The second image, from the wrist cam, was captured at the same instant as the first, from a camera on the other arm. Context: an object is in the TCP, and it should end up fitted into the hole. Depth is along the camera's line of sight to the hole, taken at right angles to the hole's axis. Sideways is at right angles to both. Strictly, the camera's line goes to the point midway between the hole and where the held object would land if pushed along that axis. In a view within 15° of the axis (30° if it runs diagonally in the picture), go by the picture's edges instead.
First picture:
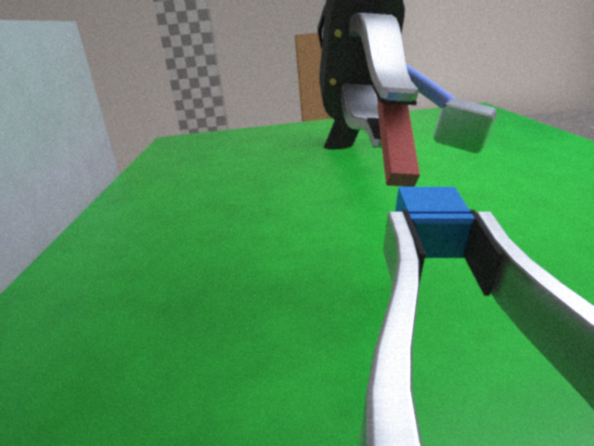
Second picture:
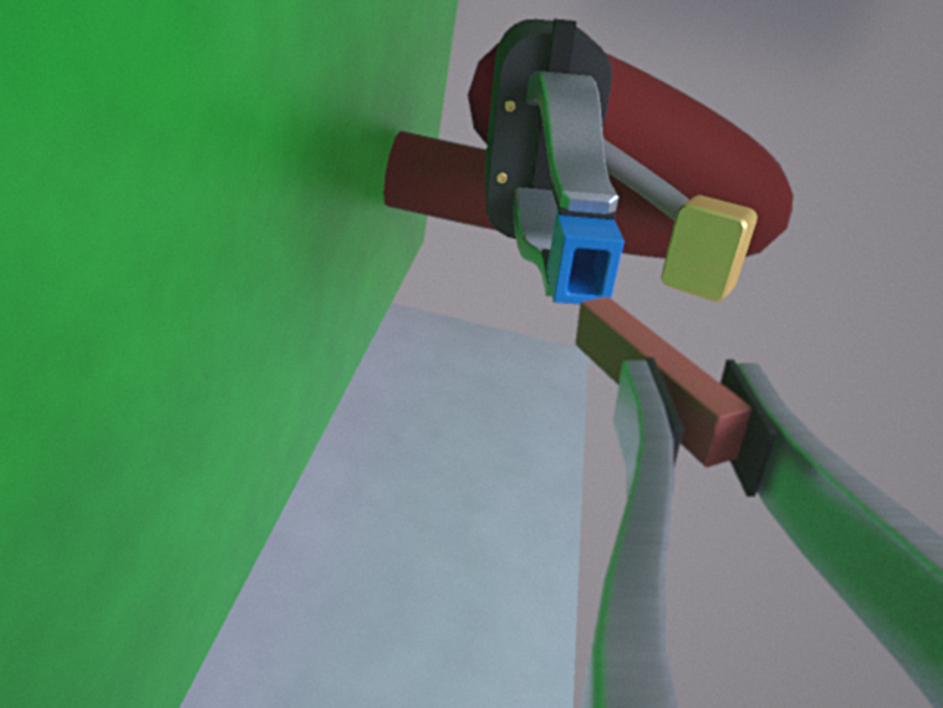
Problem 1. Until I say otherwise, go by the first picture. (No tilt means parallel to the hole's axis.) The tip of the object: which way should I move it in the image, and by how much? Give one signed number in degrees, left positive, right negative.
-12°
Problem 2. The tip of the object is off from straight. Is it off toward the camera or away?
away
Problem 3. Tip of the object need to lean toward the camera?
Yes
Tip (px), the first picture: [402, 180]
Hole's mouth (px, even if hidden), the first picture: [422, 205]
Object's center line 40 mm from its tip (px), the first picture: [394, 118]
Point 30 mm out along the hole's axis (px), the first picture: [406, 171]
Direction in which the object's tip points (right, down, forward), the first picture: [-0.03, 0.84, -0.54]
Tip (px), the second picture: [591, 321]
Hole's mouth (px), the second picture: [587, 273]
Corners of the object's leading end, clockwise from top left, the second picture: [579, 301], [609, 295], [603, 339], [574, 345]
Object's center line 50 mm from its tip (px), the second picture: [716, 428]
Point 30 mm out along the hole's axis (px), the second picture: [604, 321]
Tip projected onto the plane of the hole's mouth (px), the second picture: [579, 279]
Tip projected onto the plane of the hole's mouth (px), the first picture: [415, 210]
